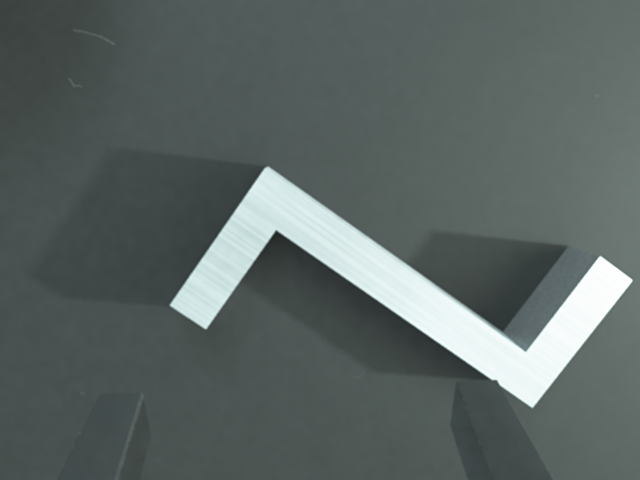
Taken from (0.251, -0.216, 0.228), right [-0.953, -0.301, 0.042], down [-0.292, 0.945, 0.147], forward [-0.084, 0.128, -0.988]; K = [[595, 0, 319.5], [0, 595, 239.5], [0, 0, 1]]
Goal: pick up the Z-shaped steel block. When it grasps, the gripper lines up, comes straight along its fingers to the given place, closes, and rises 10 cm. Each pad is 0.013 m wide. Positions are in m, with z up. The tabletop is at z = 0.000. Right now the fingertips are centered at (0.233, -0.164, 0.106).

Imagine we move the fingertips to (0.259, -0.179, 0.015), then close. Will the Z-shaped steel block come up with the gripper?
No.

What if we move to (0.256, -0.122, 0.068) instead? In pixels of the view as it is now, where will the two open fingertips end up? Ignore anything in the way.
(61, 467) and (294, 457)
